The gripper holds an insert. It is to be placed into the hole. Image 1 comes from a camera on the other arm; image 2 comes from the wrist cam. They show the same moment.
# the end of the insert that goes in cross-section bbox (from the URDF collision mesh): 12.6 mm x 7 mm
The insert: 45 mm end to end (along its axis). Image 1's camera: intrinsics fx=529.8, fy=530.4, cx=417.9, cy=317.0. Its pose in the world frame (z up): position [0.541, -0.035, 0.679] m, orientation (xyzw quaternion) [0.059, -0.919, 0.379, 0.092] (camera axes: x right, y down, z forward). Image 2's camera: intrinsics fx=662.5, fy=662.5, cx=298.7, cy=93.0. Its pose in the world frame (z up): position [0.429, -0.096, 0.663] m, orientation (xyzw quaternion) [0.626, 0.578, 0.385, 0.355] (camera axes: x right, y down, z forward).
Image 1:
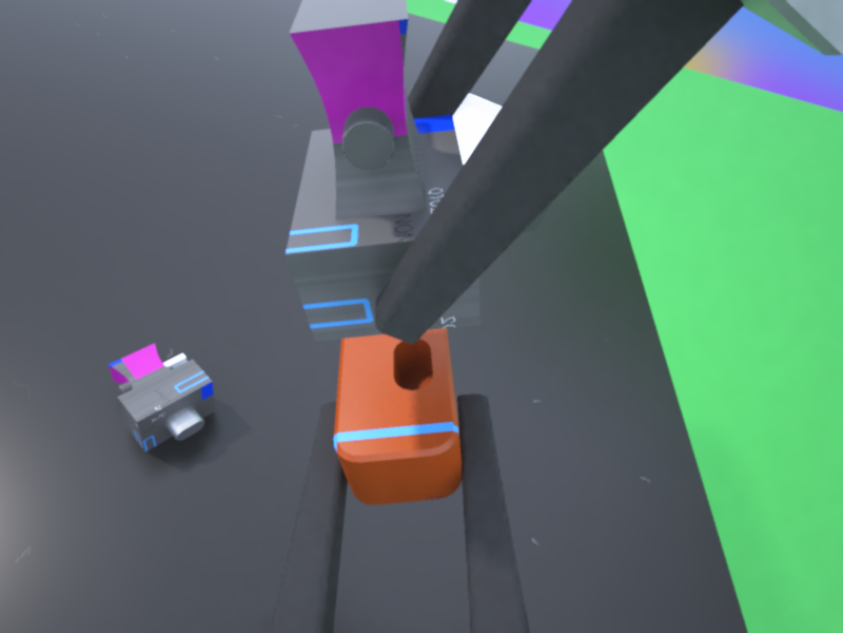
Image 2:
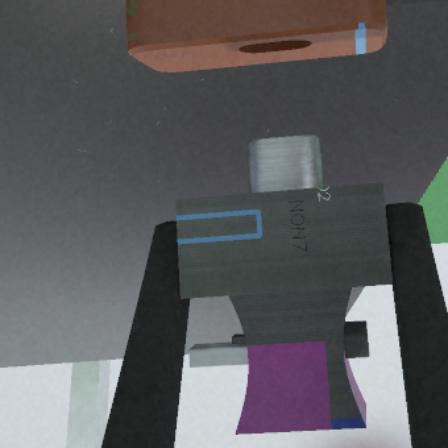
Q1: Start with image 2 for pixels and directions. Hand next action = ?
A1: It's lined up and straight, so slide it straight in.
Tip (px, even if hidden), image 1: [402, 300]
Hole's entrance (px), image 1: [412, 363]
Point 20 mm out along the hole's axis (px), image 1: [399, 283]
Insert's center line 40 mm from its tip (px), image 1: [360, 46]
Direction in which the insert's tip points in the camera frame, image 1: [0.10, 0.71, 0.70]
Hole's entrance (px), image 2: [275, 46]
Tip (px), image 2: [282, 138]
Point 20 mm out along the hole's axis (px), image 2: [284, 161]
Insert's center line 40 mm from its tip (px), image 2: [301, 386]
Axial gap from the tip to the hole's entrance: 16 mm
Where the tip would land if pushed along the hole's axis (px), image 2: [275, 46]
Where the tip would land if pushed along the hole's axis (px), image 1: [412, 363]
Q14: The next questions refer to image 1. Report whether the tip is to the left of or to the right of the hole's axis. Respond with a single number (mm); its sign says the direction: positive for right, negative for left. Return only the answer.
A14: 0
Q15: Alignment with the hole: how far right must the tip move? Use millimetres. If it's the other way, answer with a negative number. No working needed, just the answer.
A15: 0
